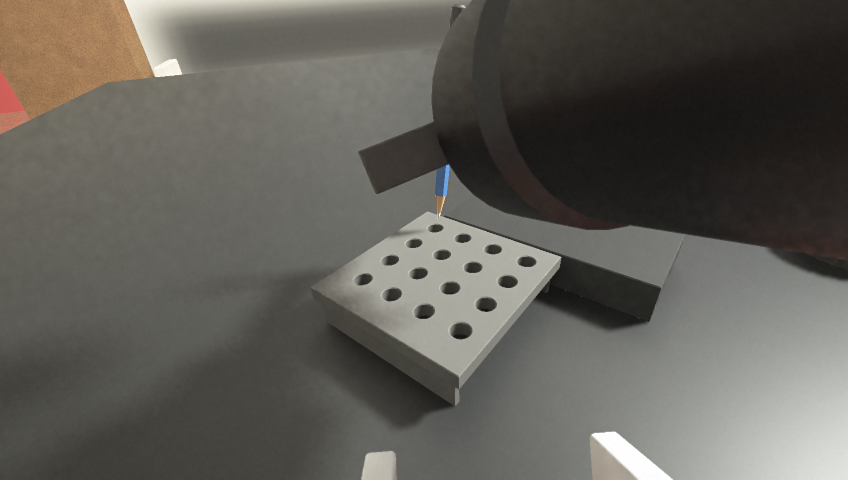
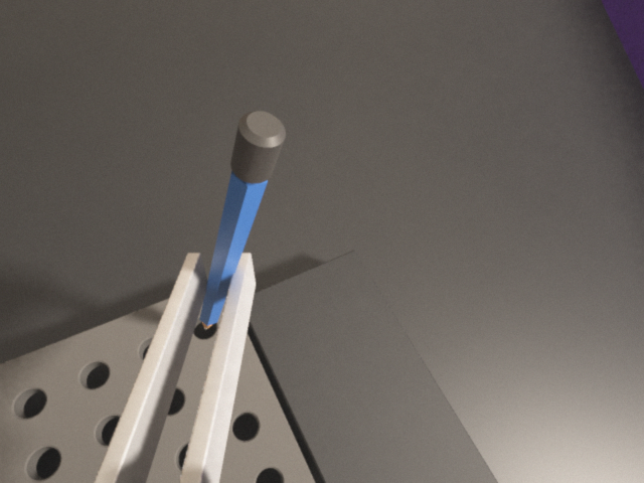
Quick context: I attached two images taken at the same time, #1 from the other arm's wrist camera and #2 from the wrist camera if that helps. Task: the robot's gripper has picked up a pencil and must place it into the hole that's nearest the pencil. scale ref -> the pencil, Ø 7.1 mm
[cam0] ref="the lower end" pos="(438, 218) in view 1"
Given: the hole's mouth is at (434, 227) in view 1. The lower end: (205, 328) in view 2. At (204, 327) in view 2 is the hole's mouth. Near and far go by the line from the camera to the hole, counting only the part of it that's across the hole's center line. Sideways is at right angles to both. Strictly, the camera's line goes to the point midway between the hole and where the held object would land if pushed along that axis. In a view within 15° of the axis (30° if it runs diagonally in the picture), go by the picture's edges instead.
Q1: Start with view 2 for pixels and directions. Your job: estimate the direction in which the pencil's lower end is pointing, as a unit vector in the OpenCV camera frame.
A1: [-0.32, 0.46, 0.83]
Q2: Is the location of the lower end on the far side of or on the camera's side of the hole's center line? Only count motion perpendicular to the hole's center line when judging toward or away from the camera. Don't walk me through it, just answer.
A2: camera's side
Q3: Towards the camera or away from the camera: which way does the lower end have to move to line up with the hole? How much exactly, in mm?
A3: 3 mm away
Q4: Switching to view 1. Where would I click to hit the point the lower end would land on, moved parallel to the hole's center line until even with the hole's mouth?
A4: (438, 229)
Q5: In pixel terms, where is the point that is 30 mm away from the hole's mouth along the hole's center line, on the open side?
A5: (432, 183)
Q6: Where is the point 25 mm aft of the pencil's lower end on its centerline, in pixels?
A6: (442, 179)
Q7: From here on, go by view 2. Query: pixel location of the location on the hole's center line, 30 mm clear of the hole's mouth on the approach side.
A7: (198, 301)
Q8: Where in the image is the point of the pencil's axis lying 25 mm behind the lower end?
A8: (211, 308)
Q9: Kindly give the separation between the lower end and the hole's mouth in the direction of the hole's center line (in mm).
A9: 7
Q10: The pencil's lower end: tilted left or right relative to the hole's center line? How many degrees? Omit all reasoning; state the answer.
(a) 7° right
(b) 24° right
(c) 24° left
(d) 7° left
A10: d
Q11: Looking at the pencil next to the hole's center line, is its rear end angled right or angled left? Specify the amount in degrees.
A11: 7° right
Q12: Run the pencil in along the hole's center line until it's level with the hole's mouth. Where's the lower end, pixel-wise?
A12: (207, 333)
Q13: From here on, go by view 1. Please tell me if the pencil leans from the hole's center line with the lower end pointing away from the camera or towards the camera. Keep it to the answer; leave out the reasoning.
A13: towards
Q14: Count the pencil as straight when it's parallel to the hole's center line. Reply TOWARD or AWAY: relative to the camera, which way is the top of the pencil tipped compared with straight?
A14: AWAY
